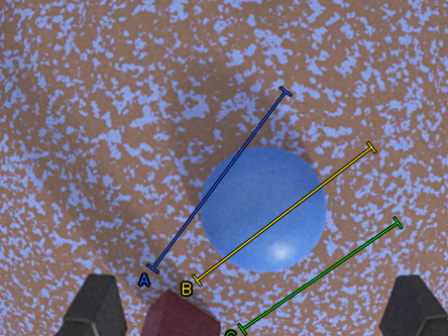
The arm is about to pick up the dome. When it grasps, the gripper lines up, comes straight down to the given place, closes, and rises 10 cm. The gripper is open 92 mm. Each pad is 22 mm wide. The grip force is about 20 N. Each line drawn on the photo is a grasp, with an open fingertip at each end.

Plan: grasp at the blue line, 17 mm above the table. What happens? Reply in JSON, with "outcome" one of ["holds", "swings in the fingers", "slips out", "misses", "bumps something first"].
{"outcome": "slips out"}
